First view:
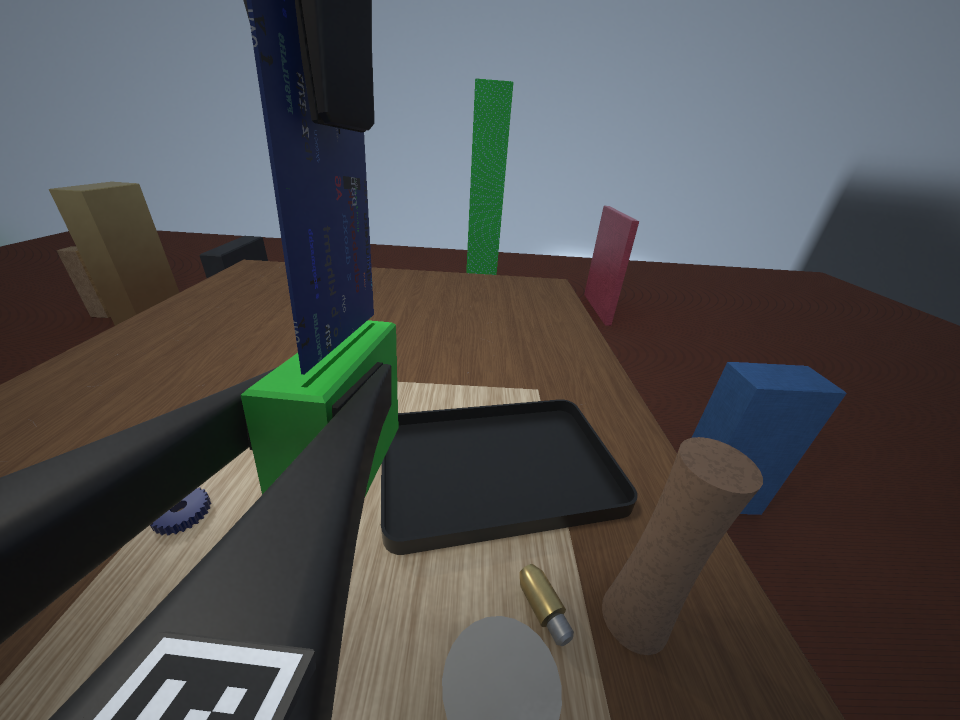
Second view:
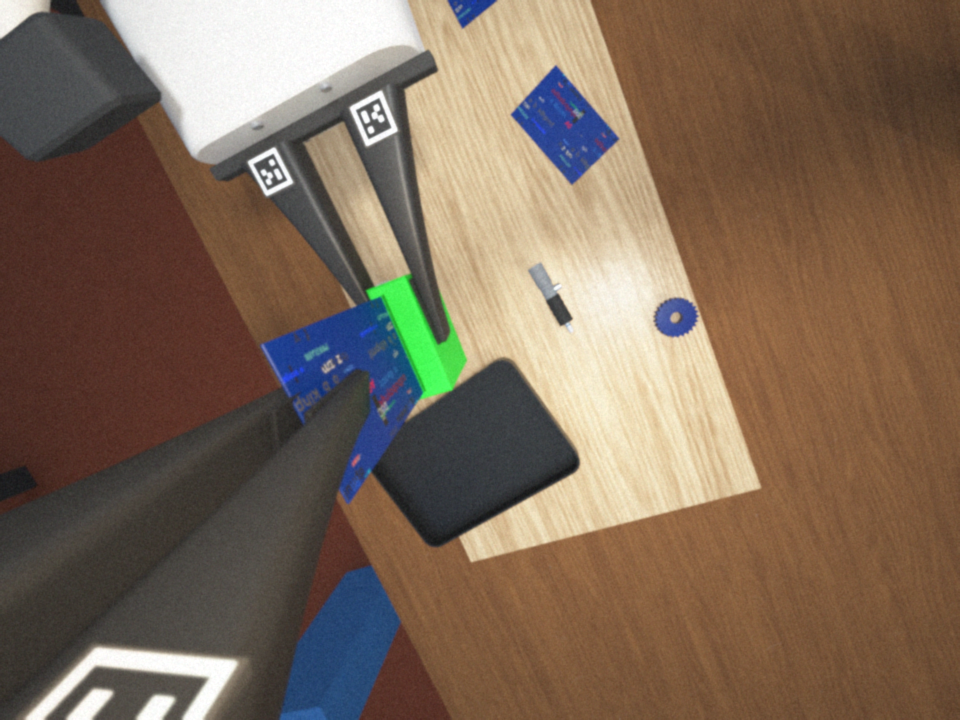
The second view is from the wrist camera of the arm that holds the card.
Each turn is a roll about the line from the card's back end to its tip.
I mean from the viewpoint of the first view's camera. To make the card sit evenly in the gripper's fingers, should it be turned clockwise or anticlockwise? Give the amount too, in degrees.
clockwise, 24°

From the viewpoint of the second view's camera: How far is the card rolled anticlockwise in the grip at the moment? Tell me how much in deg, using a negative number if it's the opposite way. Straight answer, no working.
+24

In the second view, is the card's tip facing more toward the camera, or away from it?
away

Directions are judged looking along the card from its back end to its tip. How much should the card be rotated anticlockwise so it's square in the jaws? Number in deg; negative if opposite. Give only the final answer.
-24
